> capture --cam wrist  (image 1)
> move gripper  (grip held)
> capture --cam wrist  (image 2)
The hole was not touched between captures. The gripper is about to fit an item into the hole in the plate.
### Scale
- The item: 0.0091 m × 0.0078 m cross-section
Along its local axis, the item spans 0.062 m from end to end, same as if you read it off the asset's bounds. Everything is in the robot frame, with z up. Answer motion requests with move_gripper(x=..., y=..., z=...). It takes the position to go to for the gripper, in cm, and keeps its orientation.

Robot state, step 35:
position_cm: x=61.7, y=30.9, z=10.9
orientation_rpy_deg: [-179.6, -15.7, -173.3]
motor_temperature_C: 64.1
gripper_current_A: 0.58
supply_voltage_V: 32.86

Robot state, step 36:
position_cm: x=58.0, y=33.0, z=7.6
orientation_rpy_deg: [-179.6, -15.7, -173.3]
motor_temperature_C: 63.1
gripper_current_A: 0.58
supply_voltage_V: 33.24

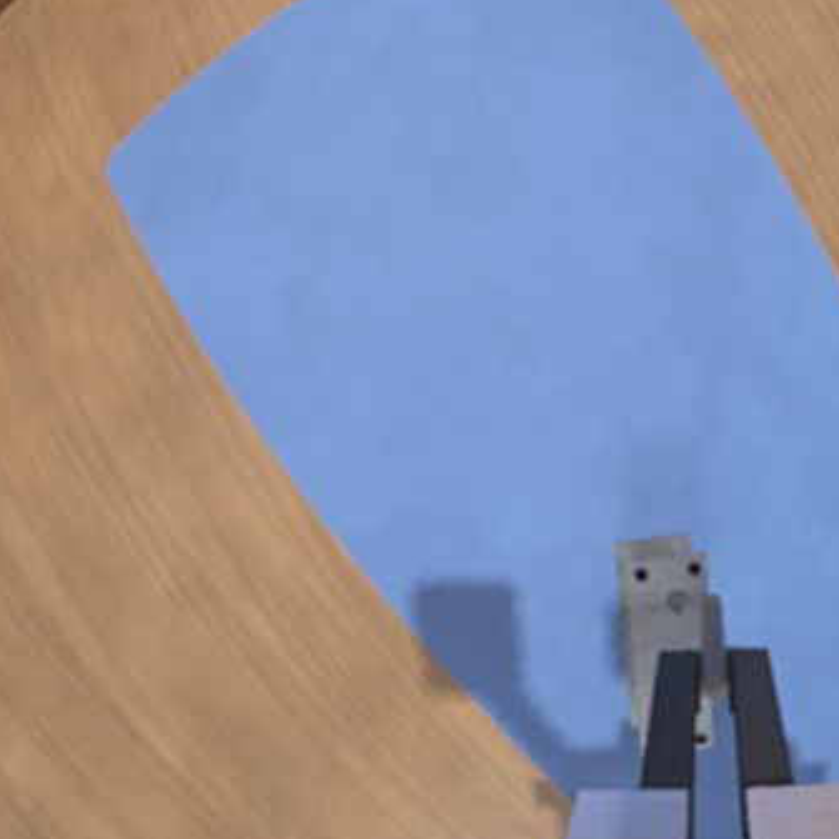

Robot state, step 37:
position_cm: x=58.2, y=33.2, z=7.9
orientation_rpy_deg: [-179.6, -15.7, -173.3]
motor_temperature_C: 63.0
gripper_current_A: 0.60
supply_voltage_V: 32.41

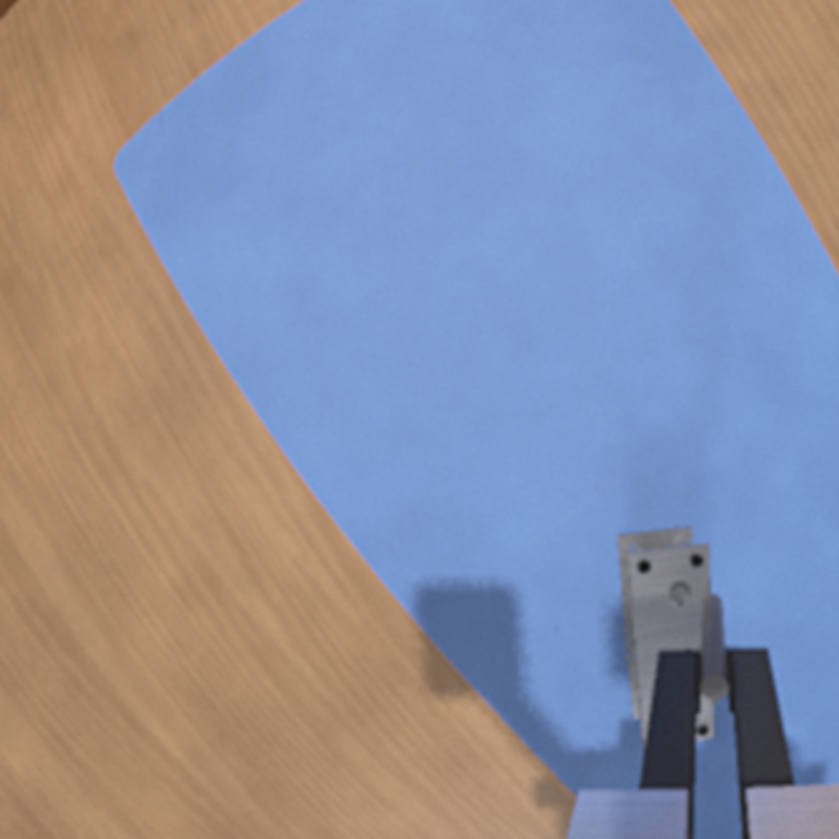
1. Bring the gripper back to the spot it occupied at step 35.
move_gripper(x=61.7, y=30.9, z=10.9)

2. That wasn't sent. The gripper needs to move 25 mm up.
move_gripper(x=58.2, y=33.2, z=10.4)
